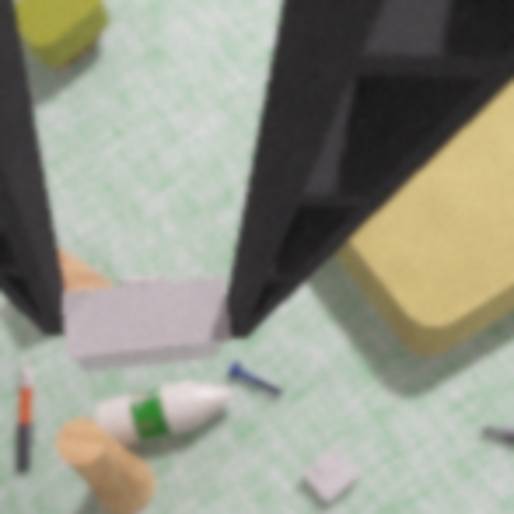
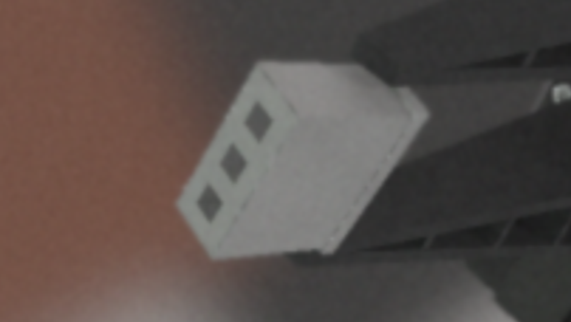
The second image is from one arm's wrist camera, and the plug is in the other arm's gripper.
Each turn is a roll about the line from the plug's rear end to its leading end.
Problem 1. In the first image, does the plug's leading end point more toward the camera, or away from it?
away
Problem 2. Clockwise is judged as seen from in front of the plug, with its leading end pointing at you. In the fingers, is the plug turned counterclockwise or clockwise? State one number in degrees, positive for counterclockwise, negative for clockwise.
-7
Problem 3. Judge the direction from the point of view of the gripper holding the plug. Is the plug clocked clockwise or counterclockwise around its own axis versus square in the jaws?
counterclockwise
